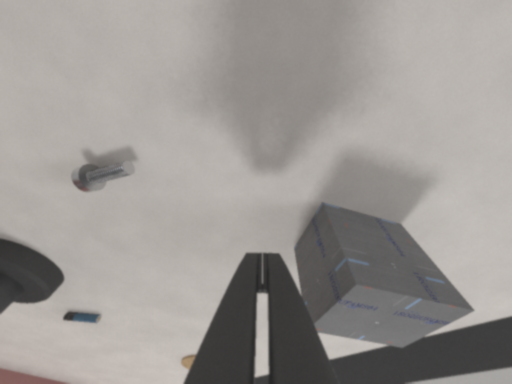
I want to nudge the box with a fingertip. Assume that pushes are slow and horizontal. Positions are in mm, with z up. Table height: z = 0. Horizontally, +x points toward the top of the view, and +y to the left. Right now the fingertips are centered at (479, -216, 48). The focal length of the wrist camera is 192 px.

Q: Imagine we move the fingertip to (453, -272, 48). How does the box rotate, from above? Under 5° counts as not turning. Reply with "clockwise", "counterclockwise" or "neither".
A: neither
